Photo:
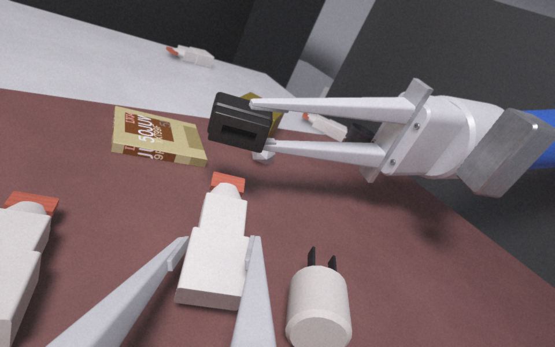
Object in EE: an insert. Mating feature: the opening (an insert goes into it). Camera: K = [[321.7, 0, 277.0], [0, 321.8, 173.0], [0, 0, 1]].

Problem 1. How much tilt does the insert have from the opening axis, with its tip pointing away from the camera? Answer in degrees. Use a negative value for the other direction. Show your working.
If it were straight, the insert would be seen about 39° from end-on
It's seen about 51° from end-on
Its rear end leans 51 - 39 = 12° farther from the camera, so its tip points closer to the camera
Answer: -12

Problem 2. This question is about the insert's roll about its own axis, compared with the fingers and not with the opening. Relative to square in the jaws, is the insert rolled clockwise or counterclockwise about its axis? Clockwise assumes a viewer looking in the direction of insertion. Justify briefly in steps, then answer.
Across its tip, its midline runs from (213, 173) to (243, 180)
Square in the fingers, that would run from (213, 177) to (243, 177)
So it's rolled about 20° clockwise
Answer: clockwise

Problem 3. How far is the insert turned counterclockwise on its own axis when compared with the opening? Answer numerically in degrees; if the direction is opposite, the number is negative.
-1

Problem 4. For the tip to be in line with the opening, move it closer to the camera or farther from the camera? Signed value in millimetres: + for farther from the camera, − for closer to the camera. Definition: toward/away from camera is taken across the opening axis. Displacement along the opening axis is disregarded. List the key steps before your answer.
Tip at (228, 177), opening at (238, 133)
Gap along the axis ≈ 21.4 mm
Pushed straight in, it lands at (232, 154)
Its miss has a component of 21.7 px farther from the camera
Scale that way ≈ 1.45 px/mm
Offset = 21.7 / 1.45 = 15.0 mm
Answer: -15.0

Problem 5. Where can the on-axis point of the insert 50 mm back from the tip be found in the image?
(214, 264)

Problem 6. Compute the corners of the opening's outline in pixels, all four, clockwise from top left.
(222, 124), (257, 133), (254, 142), (220, 133)

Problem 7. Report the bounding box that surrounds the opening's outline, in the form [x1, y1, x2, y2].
[220, 124, 257, 142]

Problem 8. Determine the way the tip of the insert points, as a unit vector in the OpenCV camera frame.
[0.02, -0.76, 0.65]

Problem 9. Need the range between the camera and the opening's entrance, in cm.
18.5 cm

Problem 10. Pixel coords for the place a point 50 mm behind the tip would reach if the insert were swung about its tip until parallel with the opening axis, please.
(217, 251)

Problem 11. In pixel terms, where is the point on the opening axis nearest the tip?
(235, 155)

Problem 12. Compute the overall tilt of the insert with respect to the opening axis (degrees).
12°
